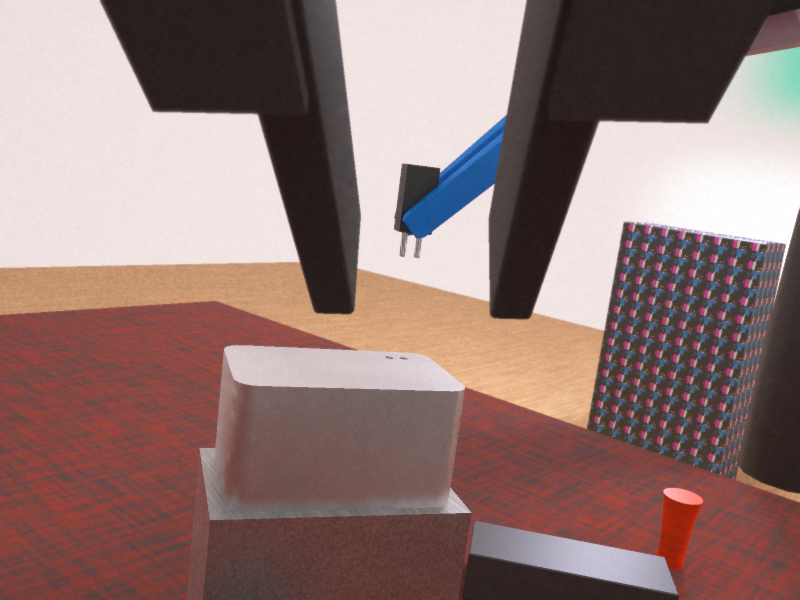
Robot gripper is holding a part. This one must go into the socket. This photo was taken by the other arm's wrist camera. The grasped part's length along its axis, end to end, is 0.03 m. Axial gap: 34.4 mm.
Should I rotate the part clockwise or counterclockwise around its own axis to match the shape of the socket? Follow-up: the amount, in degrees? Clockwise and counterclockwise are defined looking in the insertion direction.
0 deg

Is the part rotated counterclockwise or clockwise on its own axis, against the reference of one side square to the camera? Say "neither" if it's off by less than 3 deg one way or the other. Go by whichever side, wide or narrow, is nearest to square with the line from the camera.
counterclockwise

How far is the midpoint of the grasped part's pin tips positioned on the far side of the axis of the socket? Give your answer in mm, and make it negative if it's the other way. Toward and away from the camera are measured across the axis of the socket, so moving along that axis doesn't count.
-0.4
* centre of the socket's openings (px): (396, 357)
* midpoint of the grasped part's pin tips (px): (409, 257)
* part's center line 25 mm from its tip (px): (419, 180)
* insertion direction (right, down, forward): [-0.13, 0.98, 0.17]
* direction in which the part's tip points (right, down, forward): [-0.12, 0.98, 0.17]
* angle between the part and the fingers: 46 deg
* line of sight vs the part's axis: 83 deg
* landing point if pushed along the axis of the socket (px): (396, 358)
